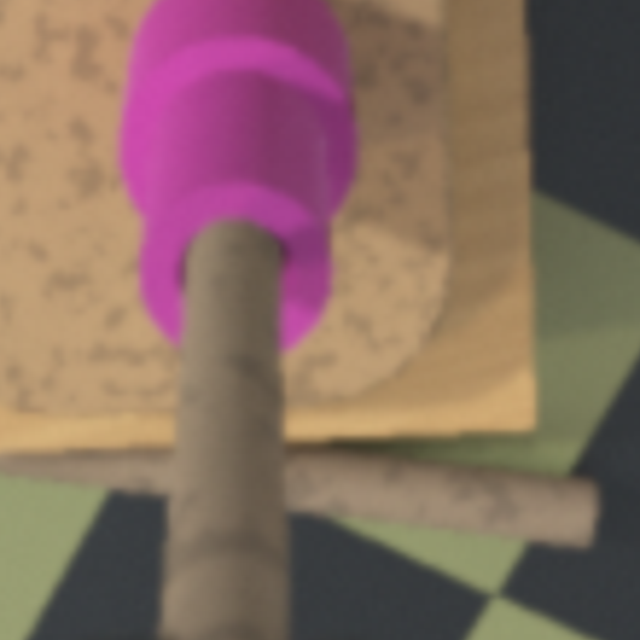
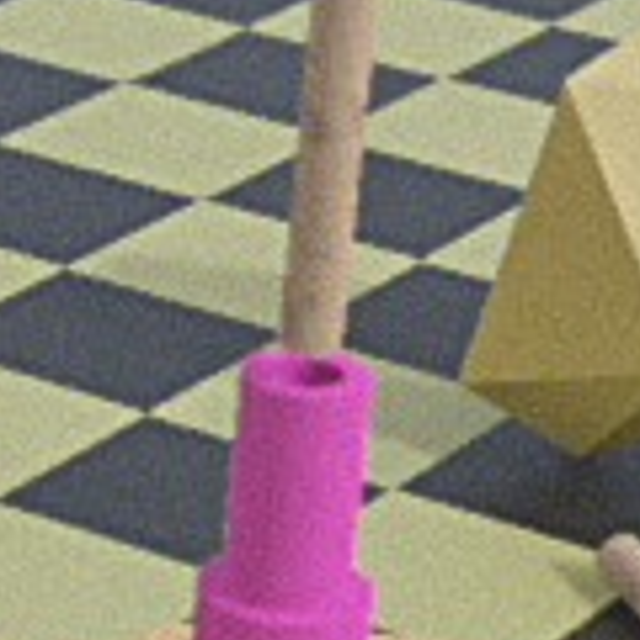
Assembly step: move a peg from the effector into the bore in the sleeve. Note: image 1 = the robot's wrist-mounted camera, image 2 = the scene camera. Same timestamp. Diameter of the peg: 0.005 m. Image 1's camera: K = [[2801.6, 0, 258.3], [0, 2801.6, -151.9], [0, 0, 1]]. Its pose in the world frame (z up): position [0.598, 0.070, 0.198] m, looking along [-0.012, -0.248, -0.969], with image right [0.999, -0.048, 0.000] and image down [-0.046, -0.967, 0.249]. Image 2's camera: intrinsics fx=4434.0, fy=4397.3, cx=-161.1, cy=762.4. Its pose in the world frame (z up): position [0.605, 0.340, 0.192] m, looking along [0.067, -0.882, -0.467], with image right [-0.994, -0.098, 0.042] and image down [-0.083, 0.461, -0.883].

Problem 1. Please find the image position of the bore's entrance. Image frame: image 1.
(235, 274)
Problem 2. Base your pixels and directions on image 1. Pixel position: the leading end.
(234, 261)
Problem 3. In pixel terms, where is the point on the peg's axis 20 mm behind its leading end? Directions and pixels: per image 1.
(230, 423)
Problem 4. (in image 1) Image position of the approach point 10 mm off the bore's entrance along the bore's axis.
(234, 352)
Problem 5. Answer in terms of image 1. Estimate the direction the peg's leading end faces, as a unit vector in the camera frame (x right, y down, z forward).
[0.00, -0.23, 0.97]
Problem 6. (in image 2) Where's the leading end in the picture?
(309, 343)
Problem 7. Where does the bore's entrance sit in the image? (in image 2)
(306, 372)
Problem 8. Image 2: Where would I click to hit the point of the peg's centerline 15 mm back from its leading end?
(327, 167)
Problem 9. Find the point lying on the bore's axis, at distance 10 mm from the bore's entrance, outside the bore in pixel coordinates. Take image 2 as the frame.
(317, 255)
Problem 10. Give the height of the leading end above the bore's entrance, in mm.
3
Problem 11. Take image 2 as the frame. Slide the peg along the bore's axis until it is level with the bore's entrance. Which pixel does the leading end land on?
(305, 382)
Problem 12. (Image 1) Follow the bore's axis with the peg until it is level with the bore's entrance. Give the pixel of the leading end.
(234, 237)
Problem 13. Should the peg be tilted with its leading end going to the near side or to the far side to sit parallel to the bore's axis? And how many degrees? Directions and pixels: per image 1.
1° to the near side
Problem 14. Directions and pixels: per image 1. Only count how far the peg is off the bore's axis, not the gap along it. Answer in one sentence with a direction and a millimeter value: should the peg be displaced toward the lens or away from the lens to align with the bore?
It should be displaced 2 mm away from the lens.
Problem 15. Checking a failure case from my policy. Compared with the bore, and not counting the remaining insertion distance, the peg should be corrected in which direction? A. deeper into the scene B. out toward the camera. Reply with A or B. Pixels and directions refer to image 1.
A
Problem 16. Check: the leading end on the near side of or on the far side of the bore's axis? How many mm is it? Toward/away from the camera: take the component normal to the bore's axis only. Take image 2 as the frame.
2 mm to the near side
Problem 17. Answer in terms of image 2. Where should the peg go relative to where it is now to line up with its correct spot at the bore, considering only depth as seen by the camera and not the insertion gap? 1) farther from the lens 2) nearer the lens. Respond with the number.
1
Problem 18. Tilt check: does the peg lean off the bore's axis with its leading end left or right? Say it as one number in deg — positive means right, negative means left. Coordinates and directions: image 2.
0
